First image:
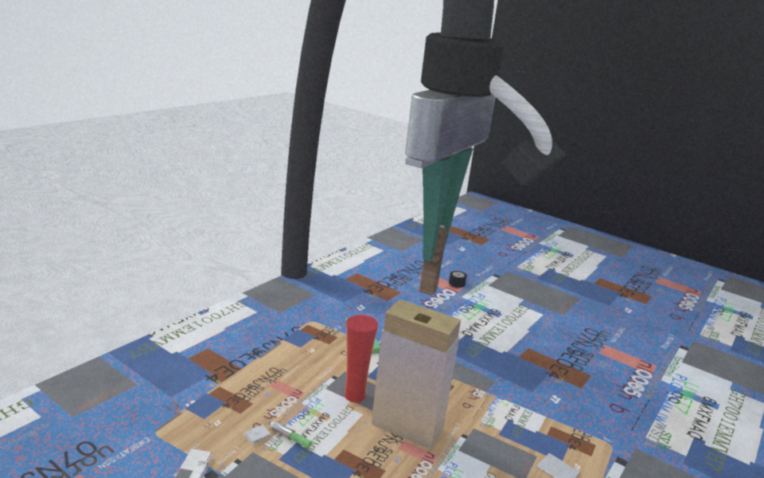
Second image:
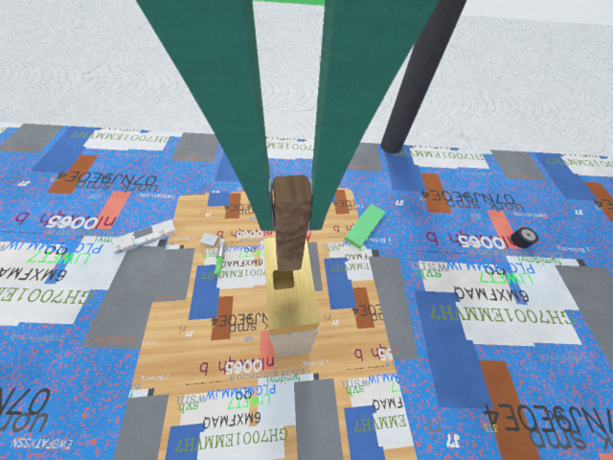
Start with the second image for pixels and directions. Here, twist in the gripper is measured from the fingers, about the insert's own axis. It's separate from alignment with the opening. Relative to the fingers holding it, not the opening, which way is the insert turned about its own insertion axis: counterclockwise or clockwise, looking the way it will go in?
Counterclockwise

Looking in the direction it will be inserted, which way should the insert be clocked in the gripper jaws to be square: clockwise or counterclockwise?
Clockwise

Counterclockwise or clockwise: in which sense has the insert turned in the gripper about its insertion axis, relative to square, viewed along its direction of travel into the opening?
Counterclockwise

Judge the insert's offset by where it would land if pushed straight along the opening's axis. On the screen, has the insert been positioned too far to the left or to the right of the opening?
It has been positioned too far to the right.

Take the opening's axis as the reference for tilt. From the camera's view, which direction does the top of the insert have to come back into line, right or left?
Left
